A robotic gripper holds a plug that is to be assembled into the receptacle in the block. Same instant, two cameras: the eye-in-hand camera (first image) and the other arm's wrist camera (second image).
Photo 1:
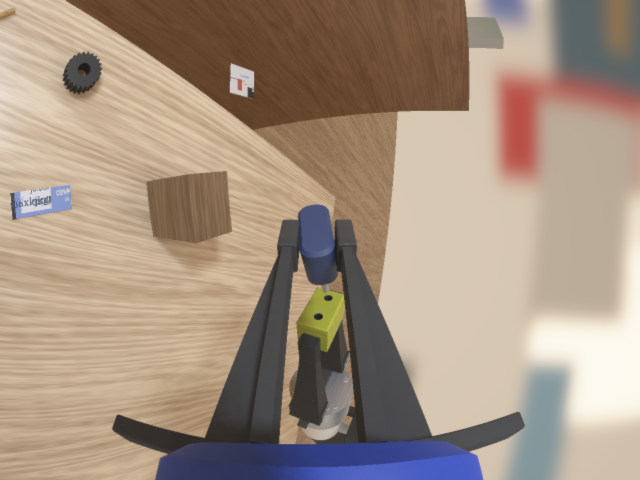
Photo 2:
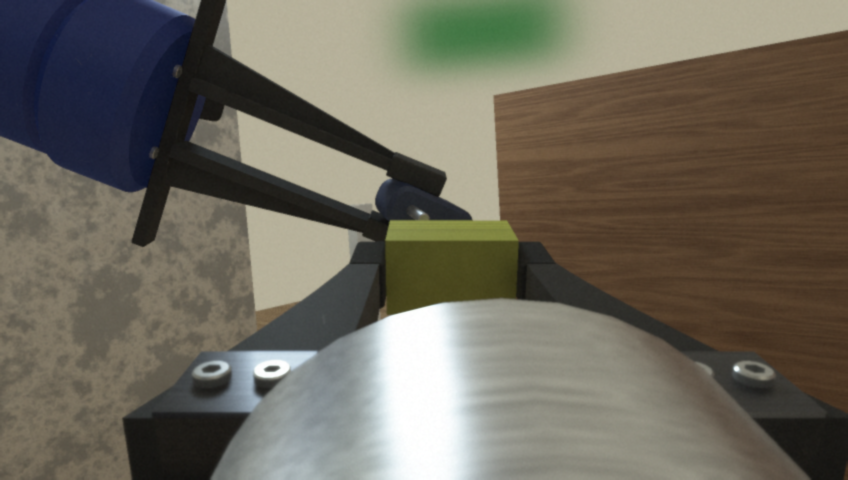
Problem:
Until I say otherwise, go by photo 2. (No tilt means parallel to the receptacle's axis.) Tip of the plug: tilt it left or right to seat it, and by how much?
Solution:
Left by 16°
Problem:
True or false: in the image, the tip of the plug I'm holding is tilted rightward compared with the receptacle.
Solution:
True
